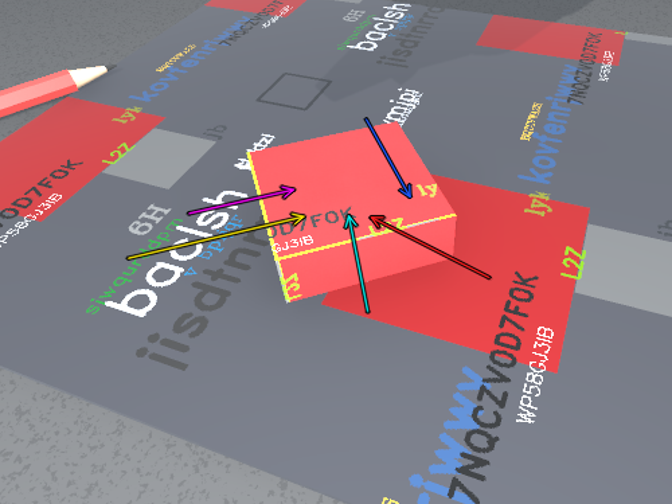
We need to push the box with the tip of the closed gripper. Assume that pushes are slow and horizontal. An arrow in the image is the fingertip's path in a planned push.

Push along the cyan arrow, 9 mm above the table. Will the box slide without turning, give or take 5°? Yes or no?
Yes
